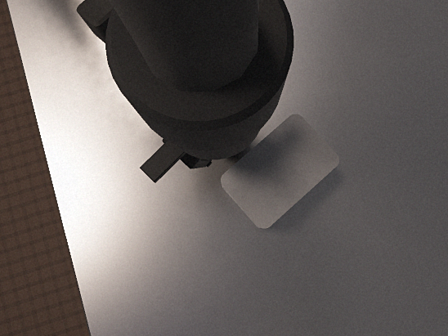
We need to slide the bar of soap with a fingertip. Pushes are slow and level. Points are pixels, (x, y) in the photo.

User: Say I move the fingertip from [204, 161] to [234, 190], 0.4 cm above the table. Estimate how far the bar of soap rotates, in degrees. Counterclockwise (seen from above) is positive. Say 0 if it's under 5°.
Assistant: 23
